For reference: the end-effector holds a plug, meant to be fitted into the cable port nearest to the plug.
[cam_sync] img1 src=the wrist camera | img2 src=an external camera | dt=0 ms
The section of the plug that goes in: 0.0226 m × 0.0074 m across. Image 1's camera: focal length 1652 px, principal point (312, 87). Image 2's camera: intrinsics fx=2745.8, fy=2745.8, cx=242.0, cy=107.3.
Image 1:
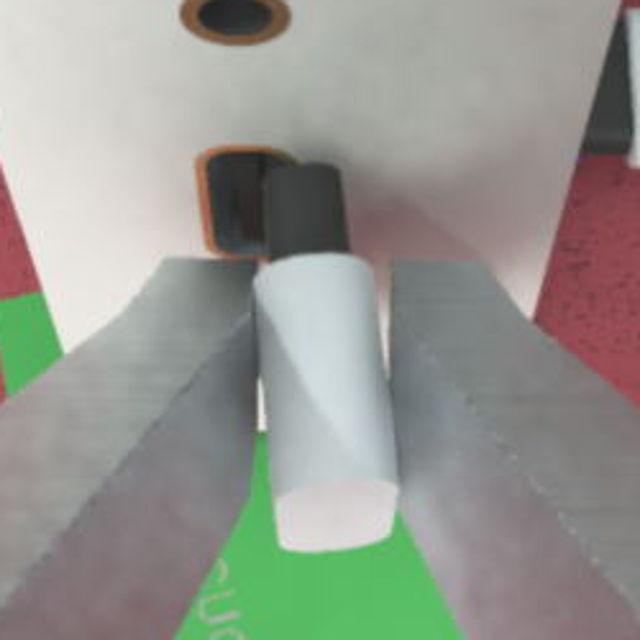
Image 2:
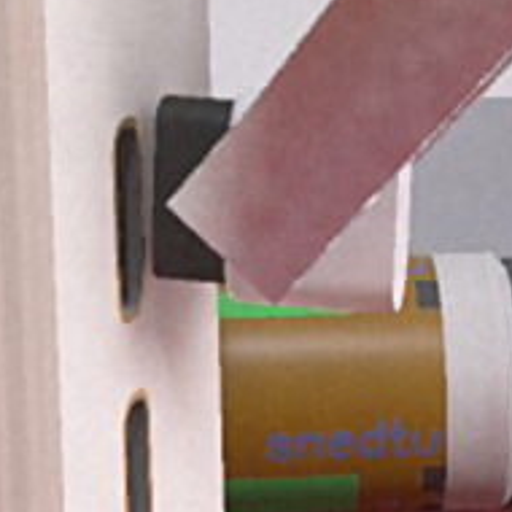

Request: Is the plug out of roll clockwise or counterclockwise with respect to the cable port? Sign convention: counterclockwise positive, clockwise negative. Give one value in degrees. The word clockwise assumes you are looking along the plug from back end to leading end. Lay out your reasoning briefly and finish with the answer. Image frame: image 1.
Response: Across its leading end, its midline runs from (264, 215) to (339, 208)
Matched to the cable port, that would run from (264, 215) to (339, 208)
So it's rolled about 0°
=> 0

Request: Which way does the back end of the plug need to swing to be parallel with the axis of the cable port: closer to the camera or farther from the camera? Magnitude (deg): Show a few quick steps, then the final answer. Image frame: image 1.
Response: Leading end at (302, 212)
20 mm back along its center line: (324, 410)
If it were straight, that would be at (298, 407)
The difference has a component of 4.2 px farther from the camera
At about 3.88 px/mm, that's 4.2 / 3.88 = 1.1 mm
Its back end leans asin(1.1 / 20) = 3° that way, so its leading end points closer to the camera
=> Closer, 3 deg

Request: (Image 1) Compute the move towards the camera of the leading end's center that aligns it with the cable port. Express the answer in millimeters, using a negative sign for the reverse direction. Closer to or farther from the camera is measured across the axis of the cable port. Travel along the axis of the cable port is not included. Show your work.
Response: Image 1: leading end at (302, 212), cable port at (249, 206)
Image 2: leading end at (159, 186), cable port at (129, 219)
Let g be the gap along the axis, d the offset away from image 1's camera, and s the offset to the right in image 1
s ≈ 5.2 mm
In image 1 it looks 0.4 mm out along the axis: 0.89 g + 0.46 d - 0.01 s = 0.4
In image 2 it looks -4.3 mm across the axis (down is positive): 0.97 d - 0.23 s = -4.3
Solving: g = 2.2 mm, d = -3.2 mm
=> -3.2

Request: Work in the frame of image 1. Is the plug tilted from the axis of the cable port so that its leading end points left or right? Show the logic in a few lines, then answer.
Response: Leading end at (302, 212)
20 mm back along its center line: (324, 410)
If it were straight, that would be at (298, 407)
The difference has a component of 25.9 px right
At about 10.9 px/mm, that's 25.9 / 10.9 = 2.4 mm
Its back end leans asin(2.4 / 20) = 7° that way, so its leading end points left
=> Left
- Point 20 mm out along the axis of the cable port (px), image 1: (242, 397)
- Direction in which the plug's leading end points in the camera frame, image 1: [-0.10, -0.88, 0.47]
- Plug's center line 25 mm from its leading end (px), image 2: (362, 203)
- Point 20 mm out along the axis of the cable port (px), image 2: (287, 229)
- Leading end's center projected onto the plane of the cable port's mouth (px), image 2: (143, 185)
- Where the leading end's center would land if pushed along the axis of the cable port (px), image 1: (302, 193)

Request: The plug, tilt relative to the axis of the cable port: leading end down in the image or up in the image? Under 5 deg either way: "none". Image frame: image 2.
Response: none

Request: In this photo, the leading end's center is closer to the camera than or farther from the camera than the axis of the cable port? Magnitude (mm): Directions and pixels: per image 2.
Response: Farther, 4.4 mm

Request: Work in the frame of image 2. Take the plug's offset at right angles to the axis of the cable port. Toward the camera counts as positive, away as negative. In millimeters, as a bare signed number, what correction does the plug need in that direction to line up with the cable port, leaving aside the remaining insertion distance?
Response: 4.4
